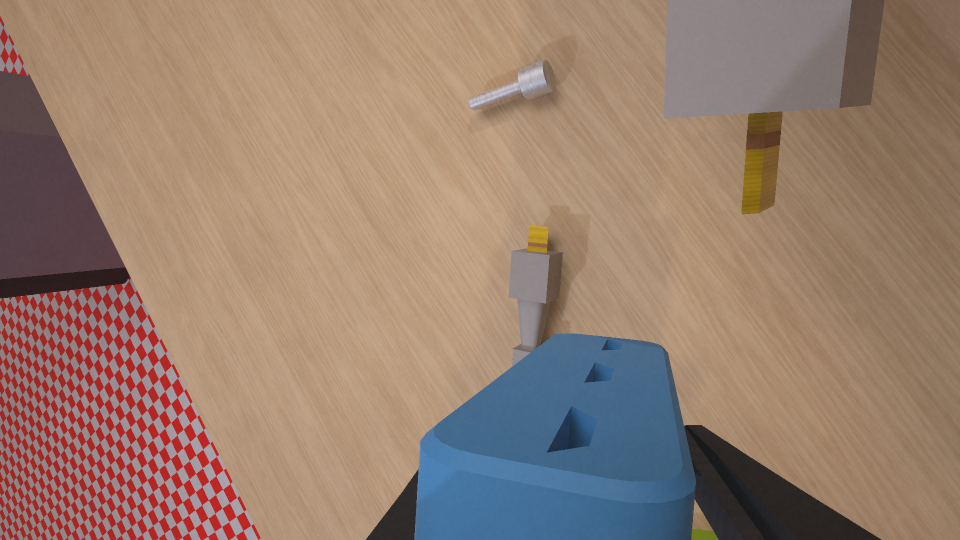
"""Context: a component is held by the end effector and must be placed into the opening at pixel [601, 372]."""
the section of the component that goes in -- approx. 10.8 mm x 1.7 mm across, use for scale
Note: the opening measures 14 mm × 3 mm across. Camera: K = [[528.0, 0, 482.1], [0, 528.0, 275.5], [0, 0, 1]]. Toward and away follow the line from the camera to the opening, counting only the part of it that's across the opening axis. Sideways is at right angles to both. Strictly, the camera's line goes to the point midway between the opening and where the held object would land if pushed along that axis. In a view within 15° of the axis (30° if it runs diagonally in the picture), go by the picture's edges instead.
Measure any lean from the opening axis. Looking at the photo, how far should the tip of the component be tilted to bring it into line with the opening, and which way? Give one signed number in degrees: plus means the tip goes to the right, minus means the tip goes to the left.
-2°
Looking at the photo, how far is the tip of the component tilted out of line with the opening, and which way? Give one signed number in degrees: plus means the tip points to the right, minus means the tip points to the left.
2°
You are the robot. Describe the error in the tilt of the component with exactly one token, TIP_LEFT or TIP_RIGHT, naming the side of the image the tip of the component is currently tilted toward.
TIP_RIGHT
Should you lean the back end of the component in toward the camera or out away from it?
away
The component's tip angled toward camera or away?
away
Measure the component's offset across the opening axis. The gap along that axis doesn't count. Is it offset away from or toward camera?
Away
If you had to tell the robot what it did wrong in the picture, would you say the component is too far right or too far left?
I'd say it's too far right.
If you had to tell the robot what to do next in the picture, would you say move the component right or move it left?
I'd say move it left.
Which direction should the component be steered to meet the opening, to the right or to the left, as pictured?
It should be steered to the left.
